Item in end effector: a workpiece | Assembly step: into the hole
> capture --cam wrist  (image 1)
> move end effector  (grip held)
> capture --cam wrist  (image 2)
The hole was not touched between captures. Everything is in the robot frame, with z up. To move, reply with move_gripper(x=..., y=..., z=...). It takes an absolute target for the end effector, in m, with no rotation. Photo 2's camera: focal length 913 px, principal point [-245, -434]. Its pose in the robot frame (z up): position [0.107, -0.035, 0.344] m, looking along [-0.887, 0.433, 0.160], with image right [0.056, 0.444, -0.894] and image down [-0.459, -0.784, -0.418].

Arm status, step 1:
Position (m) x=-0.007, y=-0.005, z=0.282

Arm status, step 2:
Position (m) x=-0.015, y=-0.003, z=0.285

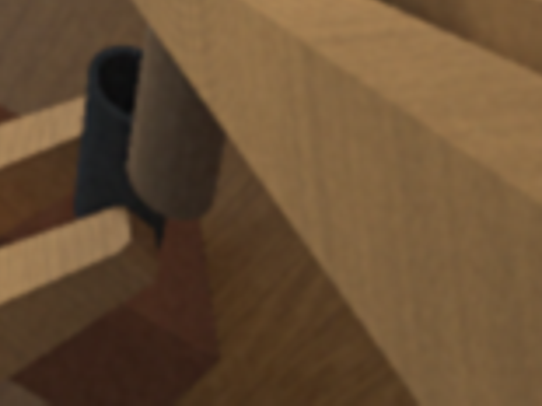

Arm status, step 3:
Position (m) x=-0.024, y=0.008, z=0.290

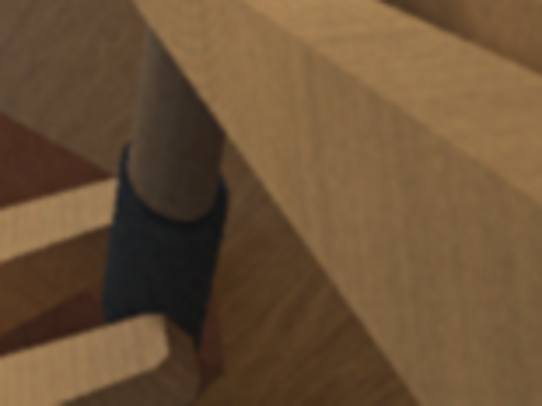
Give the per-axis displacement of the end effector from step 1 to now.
x=-0.017, y=0.013, z=0.008
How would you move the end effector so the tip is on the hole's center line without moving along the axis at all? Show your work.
Now at x=-0.024, y=0.008, z=0.290
Move by x=-0.001, y=0.001, z=-0.001
x: -0.024 - 0.001 = -0.025
y: 0.008 + 0.001 = 0.009
z: 0.290 - 0.001 = 0.289
=> move_gripper(x=-0.025, y=0.009, z=0.289)
